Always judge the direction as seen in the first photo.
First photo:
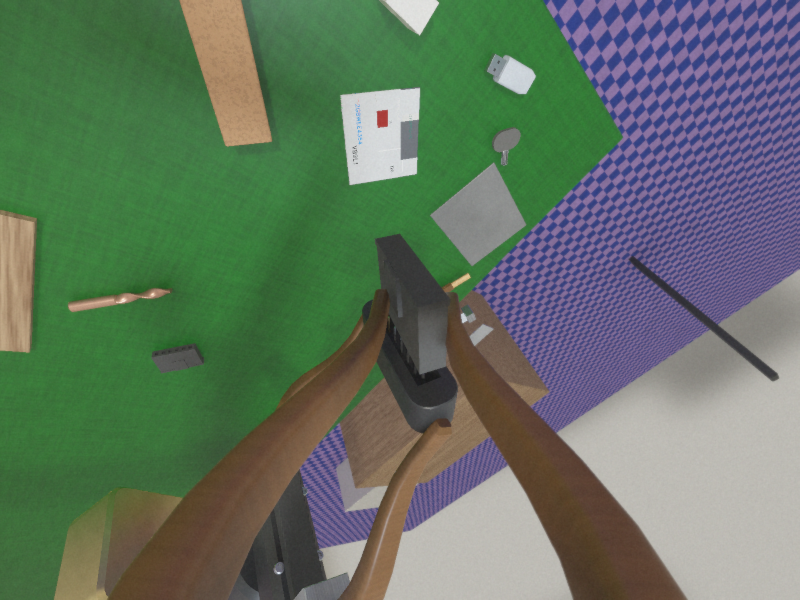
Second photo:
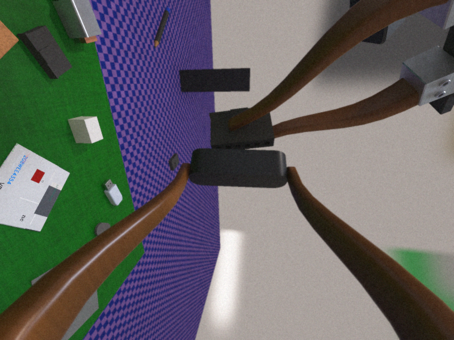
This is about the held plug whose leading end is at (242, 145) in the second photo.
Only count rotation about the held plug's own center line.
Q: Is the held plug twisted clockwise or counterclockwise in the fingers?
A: counterclockwise
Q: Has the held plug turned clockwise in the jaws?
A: no
